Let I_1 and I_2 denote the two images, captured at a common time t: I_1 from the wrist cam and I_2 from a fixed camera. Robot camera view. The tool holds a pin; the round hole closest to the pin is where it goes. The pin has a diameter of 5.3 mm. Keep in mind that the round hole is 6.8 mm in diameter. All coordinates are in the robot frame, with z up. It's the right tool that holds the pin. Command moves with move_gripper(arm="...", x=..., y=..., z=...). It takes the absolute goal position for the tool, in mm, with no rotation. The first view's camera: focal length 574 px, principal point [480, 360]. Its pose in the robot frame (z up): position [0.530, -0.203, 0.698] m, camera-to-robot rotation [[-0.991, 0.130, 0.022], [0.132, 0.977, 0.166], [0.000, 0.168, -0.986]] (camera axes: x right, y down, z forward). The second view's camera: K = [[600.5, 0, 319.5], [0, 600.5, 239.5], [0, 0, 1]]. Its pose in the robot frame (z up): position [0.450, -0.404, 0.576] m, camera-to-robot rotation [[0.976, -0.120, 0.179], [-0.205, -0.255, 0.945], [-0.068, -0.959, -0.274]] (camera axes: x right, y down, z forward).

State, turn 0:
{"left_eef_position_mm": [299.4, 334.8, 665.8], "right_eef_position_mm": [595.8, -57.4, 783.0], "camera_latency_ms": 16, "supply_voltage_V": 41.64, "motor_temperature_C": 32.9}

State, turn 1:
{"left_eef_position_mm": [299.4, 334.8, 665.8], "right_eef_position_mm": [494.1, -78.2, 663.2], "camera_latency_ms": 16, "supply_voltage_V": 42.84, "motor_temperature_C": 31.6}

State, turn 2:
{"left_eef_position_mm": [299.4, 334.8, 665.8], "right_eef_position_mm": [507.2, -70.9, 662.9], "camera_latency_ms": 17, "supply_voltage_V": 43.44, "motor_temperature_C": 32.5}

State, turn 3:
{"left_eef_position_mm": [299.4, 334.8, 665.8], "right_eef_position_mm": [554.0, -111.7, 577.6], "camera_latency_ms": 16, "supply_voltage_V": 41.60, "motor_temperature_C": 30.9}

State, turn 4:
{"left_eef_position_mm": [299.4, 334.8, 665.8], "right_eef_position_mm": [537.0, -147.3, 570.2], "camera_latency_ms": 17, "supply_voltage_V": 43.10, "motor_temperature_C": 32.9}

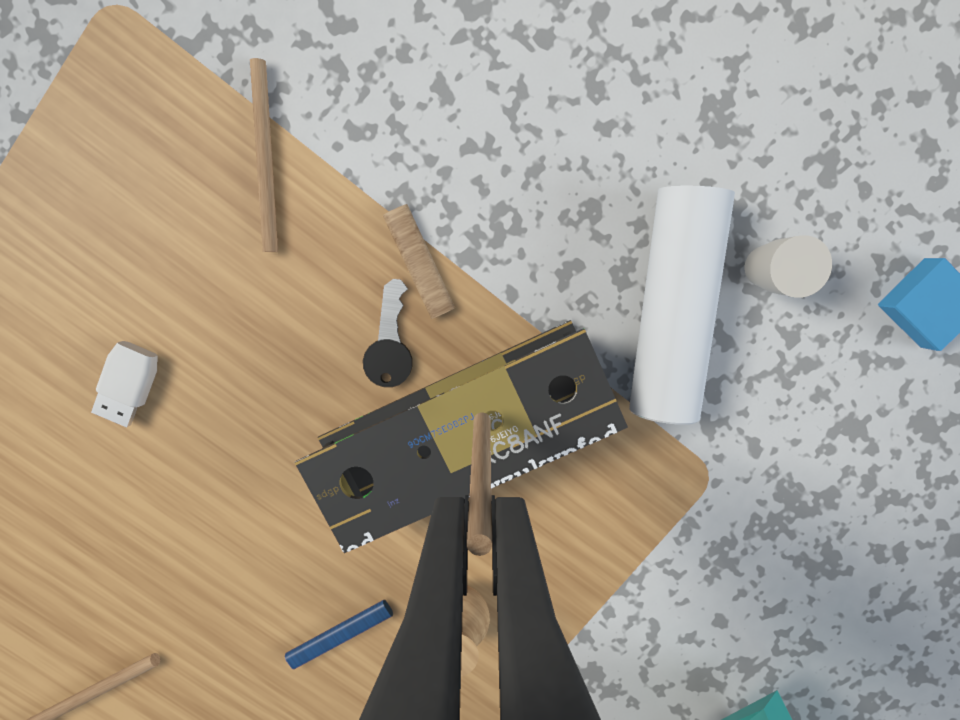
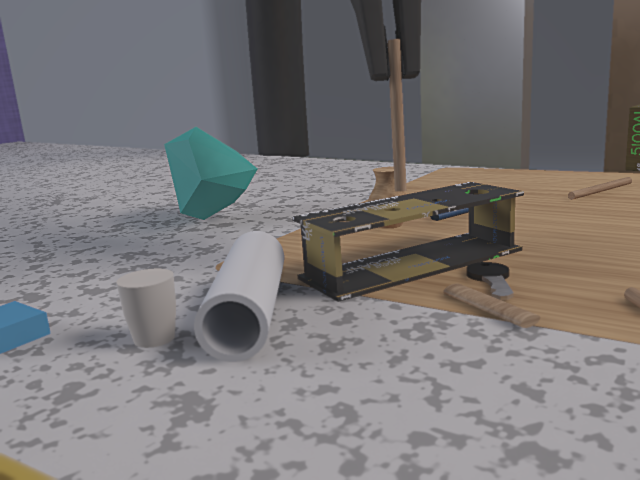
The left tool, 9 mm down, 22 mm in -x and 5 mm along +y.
move_gripper(arm="left", x=277.4, y=339.8, z=656.8)
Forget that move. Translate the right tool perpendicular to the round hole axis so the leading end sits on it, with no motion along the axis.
move_gripper(arm="right", x=533.8, y=-144.1, z=570.2)
